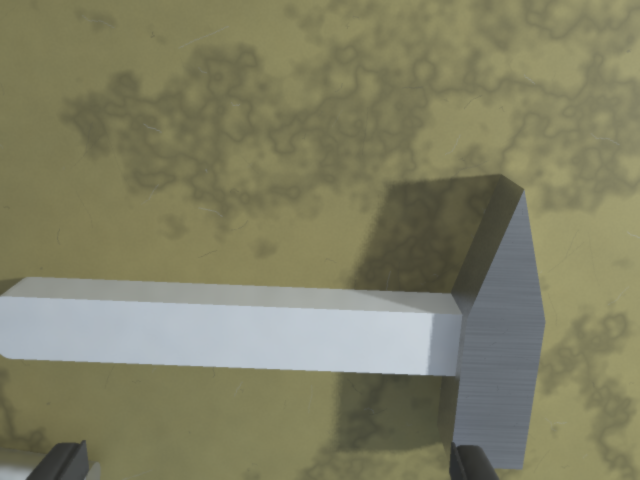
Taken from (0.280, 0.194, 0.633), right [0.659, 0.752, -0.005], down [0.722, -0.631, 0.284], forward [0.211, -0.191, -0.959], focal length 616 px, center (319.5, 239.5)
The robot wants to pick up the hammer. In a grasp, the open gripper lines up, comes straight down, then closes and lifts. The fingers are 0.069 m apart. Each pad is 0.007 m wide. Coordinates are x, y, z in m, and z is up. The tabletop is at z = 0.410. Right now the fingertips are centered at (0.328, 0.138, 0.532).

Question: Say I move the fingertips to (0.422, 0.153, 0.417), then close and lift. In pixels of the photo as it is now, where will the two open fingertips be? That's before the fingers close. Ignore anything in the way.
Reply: (393, 407) and (567, 408)

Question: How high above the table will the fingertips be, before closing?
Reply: 0.007 m

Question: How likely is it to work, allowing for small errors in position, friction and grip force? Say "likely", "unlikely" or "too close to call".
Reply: likely

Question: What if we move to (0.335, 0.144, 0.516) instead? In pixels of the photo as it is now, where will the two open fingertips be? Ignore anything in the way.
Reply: (159, 416) and (477, 418)

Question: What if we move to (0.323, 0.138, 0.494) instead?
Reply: (130, 347) and (407, 349)

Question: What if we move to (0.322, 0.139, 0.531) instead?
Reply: (73, 429) and (433, 431)

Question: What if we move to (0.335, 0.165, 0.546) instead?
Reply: (200, 442) and (621, 444)

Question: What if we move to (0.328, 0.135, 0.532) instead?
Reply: (80, 464) and (440, 467)

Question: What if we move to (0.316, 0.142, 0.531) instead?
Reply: (60, 396) and (428, 398)
